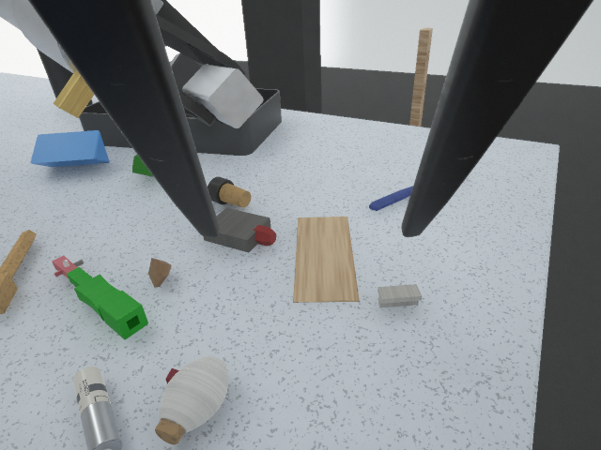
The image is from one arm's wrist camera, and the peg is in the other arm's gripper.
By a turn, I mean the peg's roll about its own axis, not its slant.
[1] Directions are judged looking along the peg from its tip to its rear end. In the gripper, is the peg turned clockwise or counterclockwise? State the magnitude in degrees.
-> clockwise, 8°
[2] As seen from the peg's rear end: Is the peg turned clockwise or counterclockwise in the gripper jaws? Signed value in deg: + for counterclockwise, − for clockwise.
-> 8
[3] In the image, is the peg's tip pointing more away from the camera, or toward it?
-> toward
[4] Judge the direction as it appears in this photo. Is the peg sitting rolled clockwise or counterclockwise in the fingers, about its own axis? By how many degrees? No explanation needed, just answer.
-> clockwise, 8°
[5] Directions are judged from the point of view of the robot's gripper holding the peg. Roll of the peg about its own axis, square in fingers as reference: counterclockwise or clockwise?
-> counterclockwise
